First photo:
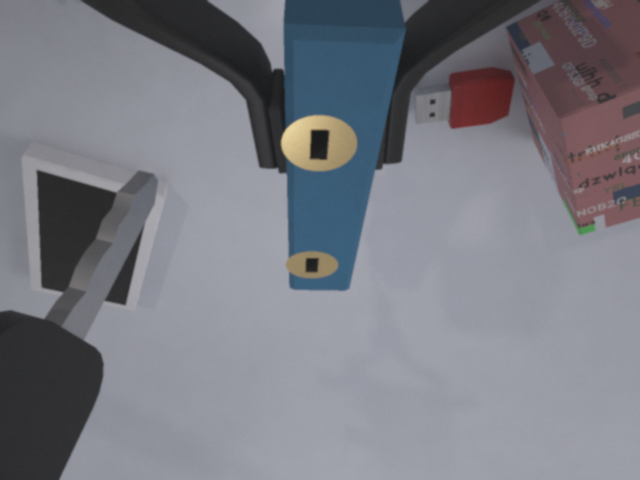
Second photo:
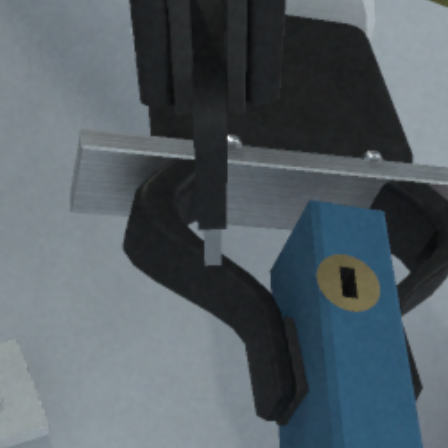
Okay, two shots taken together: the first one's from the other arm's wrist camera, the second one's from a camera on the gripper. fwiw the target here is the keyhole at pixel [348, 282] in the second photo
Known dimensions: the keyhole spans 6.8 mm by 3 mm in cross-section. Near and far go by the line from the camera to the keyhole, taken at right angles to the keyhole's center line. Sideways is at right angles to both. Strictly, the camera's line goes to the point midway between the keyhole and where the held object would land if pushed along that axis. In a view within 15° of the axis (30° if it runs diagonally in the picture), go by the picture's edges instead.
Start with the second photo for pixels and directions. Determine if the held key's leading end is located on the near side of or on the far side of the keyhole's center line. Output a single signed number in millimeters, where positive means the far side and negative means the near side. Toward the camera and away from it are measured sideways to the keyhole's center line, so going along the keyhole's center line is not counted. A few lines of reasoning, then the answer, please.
The second photo: tip at [212, 257], keyhole at [348, 282]
The first photo: tip at [148, 175], keyhole at [319, 144]
Let g be the gap along the axis, d the offset away from the second photo's camera, and s the offset to the right in the second photo
s ≈ -23.1 mm
In the second photo it looks -9.7 mm out along the axis: 0.65 g + 0.75 d + 0.09 s = -9.7
In the first photo it looks 4.6 mm out along the axis: 0.7 g - 0.62 d + 0.36 s = 4.6
Solving: g = 5.3 mm, d = -14.8 mm
Answer: -14.8
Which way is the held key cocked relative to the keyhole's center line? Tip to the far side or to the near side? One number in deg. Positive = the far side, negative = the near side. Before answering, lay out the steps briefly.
Tip at [212, 257]
50 mm back along its center line: [208, 52]
If it were straight, that would be at [312, 31]
The difference has a component of 55.8 px to the near side
At about 5.34 px/mm, that's 55.8 / 5.34 = 10.4 mm
Its rear end leans asin(10.4 / 50) = 12° that way, so its tip points to the far side
Answer: 12
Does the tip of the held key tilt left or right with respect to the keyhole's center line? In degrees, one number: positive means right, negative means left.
10
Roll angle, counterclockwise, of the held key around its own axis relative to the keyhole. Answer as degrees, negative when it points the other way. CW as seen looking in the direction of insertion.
2
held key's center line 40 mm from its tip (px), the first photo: [3, 440]
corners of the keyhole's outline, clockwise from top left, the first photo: [310, 129], [329, 129], [327, 159], [309, 159]
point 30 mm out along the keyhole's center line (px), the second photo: [421, 180]
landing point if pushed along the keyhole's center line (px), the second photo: [205, 274]
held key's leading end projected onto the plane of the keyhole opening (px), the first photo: [155, 151]
